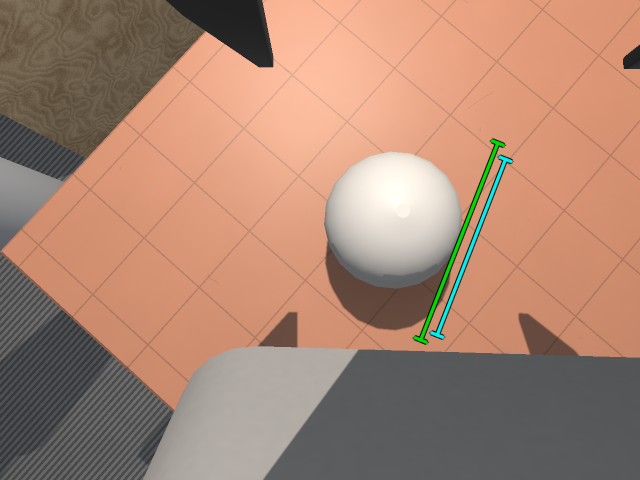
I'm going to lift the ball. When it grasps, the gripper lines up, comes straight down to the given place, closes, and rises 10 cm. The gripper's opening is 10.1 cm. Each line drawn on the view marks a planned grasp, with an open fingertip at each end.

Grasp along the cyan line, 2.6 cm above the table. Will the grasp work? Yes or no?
No

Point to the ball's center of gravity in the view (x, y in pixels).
[391, 220]
